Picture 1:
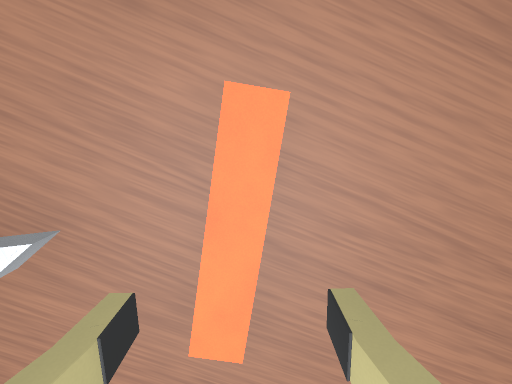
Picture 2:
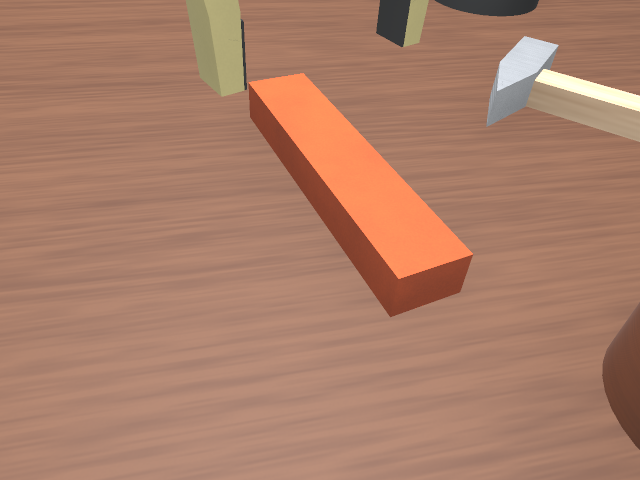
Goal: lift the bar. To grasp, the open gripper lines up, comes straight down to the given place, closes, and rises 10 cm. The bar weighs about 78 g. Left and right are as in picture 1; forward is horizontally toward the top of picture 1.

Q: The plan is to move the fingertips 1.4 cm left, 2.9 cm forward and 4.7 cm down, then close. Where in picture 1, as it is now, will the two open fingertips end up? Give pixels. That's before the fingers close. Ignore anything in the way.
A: (142, 209) and (280, 207)

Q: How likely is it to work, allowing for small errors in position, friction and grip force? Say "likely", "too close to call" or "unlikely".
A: likely

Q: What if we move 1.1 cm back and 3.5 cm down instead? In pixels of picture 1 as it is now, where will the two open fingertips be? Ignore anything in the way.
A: (167, 289) and (308, 287)

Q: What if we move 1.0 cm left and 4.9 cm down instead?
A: (156, 258) and (287, 255)

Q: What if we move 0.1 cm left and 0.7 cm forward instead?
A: (133, 297) and (324, 293)

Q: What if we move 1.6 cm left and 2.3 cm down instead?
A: (124, 281) and (280, 278)
